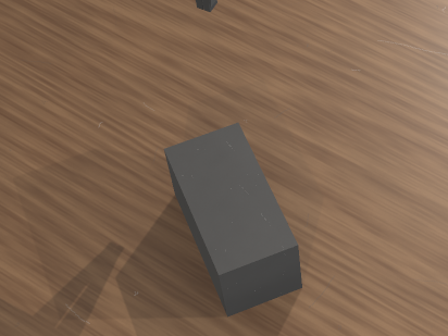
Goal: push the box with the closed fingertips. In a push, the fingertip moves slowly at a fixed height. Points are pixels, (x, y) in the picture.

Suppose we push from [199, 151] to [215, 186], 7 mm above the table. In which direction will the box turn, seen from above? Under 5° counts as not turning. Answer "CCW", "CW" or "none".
none
